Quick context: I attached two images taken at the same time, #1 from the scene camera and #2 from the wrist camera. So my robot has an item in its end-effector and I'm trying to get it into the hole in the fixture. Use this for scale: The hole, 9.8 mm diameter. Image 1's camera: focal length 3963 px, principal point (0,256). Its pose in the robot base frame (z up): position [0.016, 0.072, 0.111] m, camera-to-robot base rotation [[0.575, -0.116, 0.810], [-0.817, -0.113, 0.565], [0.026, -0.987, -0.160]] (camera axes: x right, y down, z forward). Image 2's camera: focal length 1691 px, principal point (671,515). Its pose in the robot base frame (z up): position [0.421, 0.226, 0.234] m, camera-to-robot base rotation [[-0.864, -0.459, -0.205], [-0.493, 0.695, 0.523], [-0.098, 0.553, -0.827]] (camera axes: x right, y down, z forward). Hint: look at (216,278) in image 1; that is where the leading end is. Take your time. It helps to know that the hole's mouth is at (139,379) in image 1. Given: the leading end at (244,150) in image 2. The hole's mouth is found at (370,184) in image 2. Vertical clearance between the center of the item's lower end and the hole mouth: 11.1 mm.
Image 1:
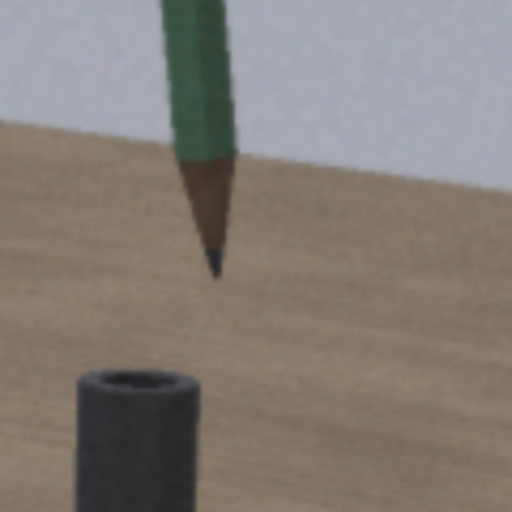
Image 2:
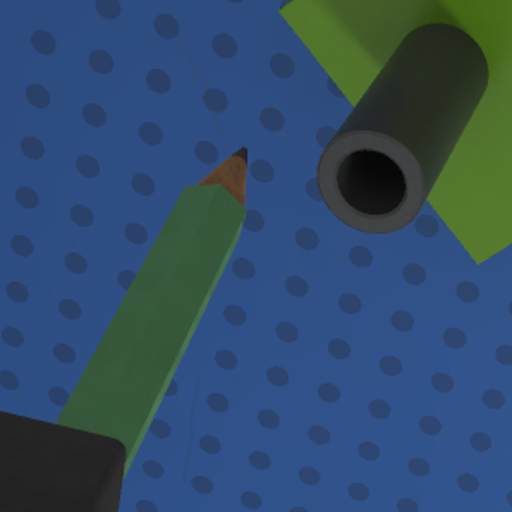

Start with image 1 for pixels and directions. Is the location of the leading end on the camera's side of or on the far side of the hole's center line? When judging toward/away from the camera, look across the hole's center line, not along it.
far side
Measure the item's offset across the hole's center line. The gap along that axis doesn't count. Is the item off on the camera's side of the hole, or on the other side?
the other side
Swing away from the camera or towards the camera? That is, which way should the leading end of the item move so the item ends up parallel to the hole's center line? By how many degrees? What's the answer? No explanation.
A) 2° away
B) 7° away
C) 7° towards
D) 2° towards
D
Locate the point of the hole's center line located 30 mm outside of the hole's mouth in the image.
(146,144)
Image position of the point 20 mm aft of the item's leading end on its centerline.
(203,126)
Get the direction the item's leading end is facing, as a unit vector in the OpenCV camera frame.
[0.10, 0.98, 0.19]
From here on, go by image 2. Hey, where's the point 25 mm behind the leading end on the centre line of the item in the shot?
(193,250)
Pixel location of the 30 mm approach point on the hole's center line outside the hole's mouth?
(311,277)
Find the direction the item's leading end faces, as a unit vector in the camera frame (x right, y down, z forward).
[0.06, -0.65, 0.76]
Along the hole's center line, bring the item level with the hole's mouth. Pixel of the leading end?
(268,120)
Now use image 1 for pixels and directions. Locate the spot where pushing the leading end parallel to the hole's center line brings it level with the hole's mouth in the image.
(213,363)
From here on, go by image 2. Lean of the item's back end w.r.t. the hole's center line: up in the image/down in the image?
down
